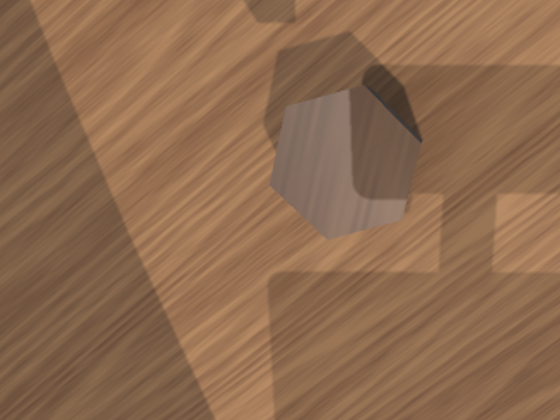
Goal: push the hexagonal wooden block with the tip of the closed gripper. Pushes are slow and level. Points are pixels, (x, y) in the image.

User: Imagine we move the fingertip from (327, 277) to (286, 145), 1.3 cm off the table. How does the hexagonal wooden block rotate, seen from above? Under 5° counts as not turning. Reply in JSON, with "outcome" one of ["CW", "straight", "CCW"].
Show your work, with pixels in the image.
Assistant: In the image, it goes mostly up.
The center of mass is at (350, 161).
The push's line passes left of the center of mass.
Pushing up, left of the center of mass, turns it clockwise.
Answer: {"outcome": "CW"}
